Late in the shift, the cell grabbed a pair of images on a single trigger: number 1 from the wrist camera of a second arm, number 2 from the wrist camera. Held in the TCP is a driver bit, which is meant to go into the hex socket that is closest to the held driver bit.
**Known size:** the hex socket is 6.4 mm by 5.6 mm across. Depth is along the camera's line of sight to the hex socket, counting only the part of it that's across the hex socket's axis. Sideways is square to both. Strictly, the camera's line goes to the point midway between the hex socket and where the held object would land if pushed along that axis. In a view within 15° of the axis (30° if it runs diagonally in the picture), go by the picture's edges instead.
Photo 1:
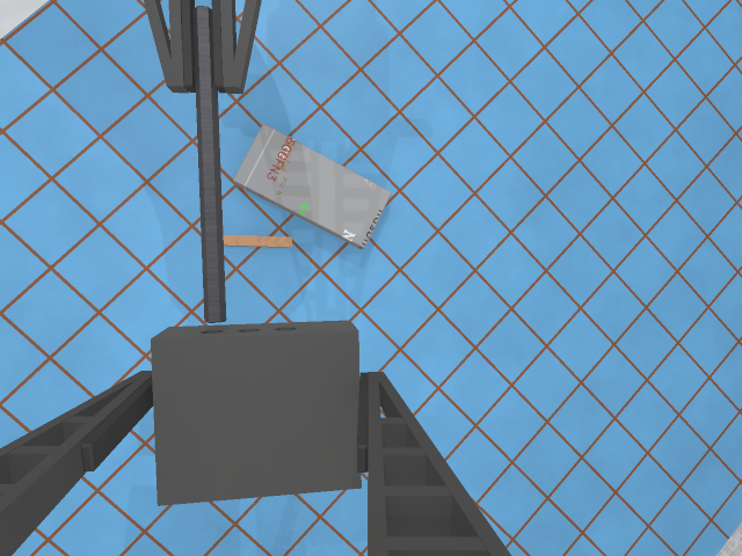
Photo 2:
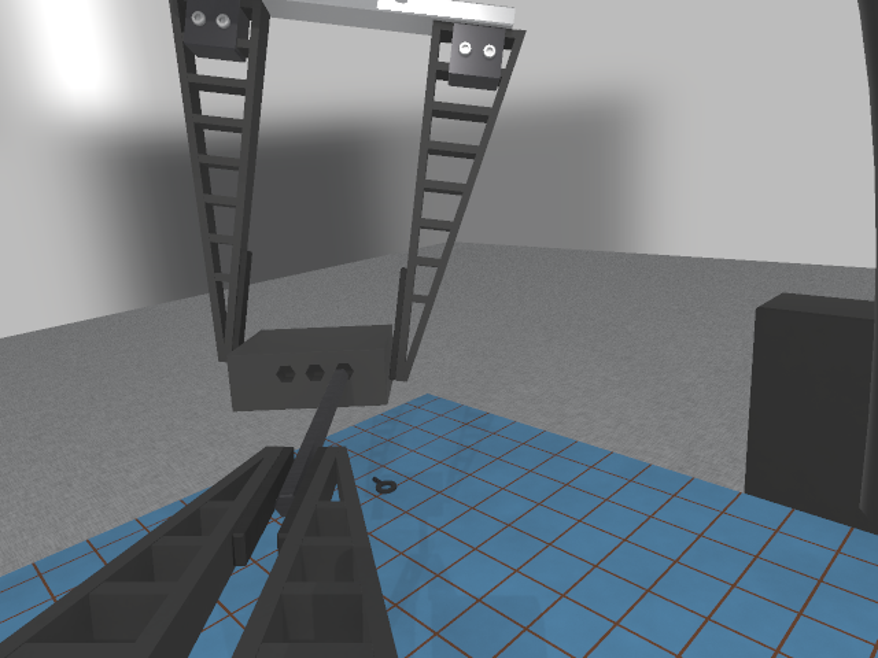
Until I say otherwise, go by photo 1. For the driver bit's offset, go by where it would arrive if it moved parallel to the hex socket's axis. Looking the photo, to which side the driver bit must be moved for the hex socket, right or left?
Left
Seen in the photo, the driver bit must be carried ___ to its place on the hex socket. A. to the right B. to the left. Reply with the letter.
B
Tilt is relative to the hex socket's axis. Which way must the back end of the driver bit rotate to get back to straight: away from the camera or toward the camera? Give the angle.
Toward the camera, 2.8°
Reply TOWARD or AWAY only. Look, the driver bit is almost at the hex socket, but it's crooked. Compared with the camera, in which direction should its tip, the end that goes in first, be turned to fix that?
AWAY
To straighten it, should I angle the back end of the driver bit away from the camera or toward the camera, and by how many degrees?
Toward the camera, 2.8 degrees
